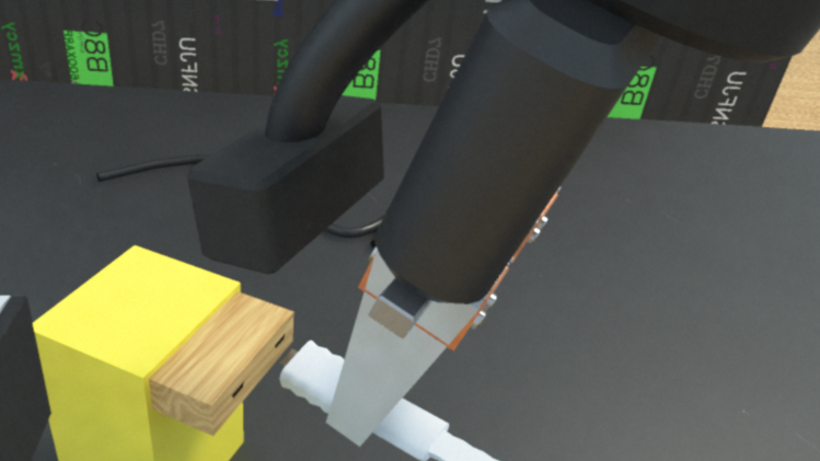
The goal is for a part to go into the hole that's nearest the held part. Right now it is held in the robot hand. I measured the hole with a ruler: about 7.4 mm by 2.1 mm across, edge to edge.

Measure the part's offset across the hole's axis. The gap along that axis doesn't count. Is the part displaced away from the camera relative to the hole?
Yes
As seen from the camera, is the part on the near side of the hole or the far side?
far
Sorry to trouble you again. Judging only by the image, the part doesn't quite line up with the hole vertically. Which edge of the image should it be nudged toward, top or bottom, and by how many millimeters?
Top, 4.2 mm
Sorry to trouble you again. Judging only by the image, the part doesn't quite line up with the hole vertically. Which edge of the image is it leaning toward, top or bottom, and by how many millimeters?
Bottom, 4.2 mm
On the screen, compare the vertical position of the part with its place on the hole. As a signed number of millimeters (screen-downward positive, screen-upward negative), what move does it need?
-4.2 mm
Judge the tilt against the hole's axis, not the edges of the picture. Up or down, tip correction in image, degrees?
Down 8°
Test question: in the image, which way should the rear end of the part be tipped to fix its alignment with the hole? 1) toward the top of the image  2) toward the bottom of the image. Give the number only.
1
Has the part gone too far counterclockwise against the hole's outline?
Yes
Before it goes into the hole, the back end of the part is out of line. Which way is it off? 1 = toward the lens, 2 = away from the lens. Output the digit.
1
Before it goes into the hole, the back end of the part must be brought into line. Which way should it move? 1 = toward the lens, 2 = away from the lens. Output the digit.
2
